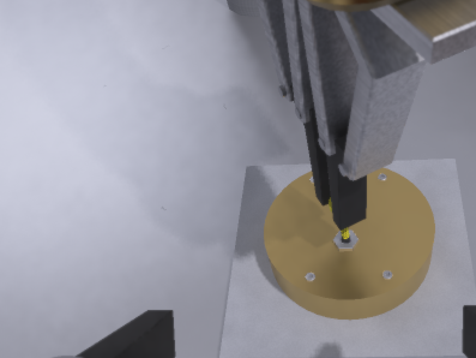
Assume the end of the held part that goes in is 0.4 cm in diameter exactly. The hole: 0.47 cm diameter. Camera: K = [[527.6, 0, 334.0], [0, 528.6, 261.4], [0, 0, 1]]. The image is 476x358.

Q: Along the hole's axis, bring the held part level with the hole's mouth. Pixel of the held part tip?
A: (345, 239)

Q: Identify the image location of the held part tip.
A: (345, 235)

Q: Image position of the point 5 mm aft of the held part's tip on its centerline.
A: (344, 230)

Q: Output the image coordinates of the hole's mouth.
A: (345, 238)

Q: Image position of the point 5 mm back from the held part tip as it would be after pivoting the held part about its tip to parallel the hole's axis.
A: (345, 229)

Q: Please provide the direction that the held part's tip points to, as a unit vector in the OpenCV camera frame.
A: [0.12, 0.50, 0.85]

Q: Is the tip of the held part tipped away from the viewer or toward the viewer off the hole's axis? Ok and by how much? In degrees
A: Unclear from this view: probably between 18° toward and 13° away. A closer look or another angle would help.

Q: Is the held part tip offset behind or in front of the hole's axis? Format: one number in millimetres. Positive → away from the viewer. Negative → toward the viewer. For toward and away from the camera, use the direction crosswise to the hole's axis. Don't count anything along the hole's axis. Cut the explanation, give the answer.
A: -0.2

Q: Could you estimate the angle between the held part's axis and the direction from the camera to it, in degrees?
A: 34°
